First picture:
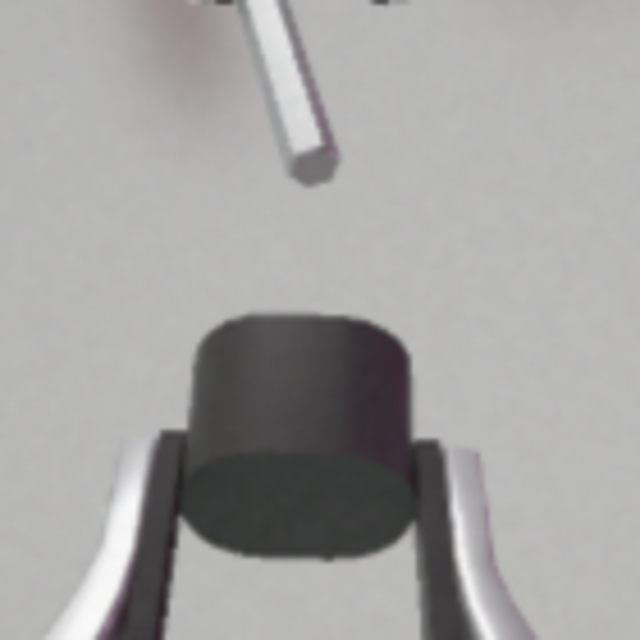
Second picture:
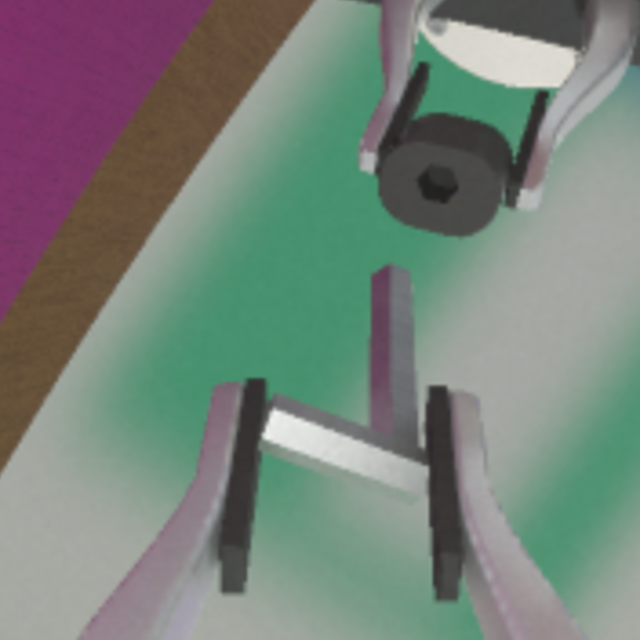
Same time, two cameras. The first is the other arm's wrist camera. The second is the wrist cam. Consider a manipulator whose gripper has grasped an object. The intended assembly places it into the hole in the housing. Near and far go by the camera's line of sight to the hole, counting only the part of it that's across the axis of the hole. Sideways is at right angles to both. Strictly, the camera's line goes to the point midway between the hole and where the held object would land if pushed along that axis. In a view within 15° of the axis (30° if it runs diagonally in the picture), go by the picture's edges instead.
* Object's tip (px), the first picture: (314,169)
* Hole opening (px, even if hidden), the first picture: (305,362)
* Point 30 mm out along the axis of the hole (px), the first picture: (314,152)
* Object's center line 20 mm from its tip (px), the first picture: (281,63)
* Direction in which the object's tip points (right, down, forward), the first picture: [0.26, 0.76, -0.59]
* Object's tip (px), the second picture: (391,281)
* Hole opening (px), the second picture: (437,184)
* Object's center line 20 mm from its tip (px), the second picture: (393,357)
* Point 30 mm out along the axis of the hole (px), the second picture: (398,256)
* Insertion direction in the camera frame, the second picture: [0.14, -0.51, 0.85]
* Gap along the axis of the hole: 31.2 mm
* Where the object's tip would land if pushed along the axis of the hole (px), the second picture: (433,202)
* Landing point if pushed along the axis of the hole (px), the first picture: (305,386)
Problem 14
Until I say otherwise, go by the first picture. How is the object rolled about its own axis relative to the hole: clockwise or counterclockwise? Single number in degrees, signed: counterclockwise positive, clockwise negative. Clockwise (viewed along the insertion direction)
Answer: -16
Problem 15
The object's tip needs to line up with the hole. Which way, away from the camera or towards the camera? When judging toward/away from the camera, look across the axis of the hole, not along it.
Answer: Towards
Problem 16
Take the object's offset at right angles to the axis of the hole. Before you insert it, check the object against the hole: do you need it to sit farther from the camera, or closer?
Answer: Closer
